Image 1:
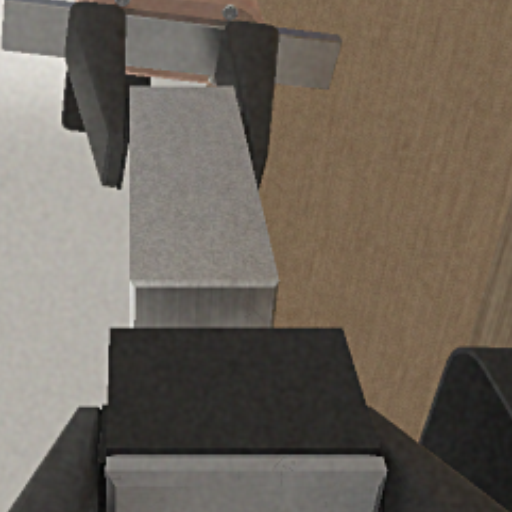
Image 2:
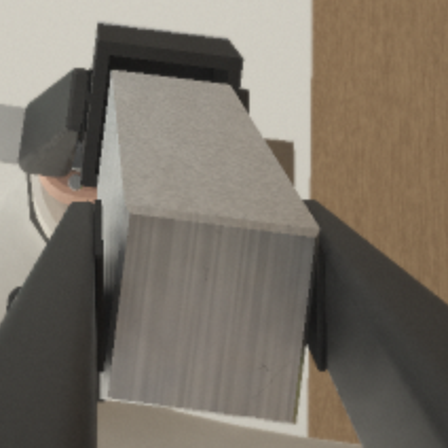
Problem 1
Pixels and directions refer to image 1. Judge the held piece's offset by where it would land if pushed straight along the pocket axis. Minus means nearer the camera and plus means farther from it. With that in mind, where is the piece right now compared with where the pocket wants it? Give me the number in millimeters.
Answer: +2.2 mm

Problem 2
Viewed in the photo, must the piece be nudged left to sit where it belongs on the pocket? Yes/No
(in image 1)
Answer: No

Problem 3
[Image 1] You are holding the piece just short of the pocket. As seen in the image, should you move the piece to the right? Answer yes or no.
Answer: Yes

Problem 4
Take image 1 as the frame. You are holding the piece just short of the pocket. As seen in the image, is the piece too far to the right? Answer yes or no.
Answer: No
